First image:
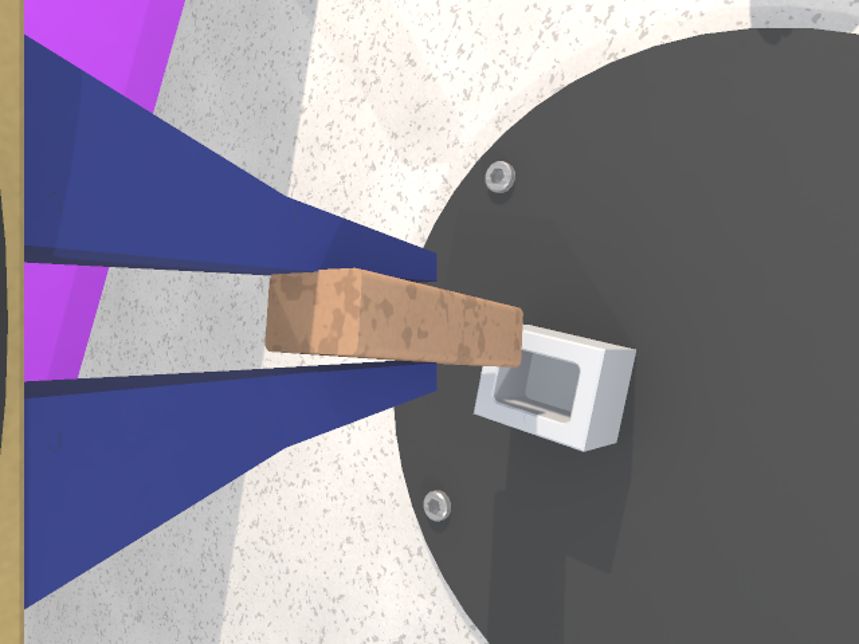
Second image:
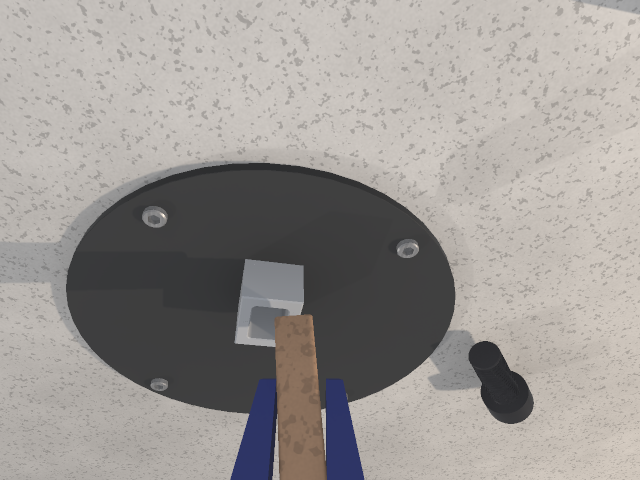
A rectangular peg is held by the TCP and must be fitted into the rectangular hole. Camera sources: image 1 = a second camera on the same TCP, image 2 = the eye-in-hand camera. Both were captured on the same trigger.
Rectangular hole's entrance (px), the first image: [534, 383]
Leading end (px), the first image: [482, 336]
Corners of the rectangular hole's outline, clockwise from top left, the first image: [502, 345], [580, 365], [567, 425], [491, 400]
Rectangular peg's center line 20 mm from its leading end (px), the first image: [417, 327]
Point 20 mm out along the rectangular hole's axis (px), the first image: [471, 388]
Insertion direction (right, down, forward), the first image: [0.61, 0.04, 0.79]
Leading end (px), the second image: [294, 331]
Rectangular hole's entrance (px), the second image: [267, 324]
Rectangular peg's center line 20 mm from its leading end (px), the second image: [298, 398]
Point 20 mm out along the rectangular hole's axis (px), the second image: [264, 384]
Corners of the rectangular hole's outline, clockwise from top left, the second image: [253, 306], [289, 310], [281, 341], [247, 338]
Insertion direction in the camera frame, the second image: [-0.04, -0.69, 0.72]
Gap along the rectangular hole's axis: 7.3 mm
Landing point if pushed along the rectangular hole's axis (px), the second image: [294, 310]
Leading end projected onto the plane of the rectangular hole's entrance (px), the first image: [503, 337]
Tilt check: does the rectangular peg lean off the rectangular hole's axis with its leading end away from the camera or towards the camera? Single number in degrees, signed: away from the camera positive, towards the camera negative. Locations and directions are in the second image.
-3
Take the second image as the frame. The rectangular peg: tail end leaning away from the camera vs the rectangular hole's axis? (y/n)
Yes
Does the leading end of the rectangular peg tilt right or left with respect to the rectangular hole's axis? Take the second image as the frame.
Left
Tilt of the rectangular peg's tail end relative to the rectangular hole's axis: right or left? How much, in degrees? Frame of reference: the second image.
3° right
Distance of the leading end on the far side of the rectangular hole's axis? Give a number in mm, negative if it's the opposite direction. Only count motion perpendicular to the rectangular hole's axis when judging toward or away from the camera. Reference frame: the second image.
-7.0
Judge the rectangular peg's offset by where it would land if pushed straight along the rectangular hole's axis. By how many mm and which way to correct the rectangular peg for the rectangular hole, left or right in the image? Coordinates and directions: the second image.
7.7 mm left
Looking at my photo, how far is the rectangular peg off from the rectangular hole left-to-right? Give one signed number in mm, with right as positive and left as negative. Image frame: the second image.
+7.7 mm
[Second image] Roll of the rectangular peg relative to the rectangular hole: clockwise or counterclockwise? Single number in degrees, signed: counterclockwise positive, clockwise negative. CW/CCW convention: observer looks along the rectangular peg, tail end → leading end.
11
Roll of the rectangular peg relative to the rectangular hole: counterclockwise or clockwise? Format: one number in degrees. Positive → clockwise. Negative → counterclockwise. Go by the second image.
-11
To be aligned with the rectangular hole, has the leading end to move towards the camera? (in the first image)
Yes
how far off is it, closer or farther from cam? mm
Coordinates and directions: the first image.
farther, 6.1 mm
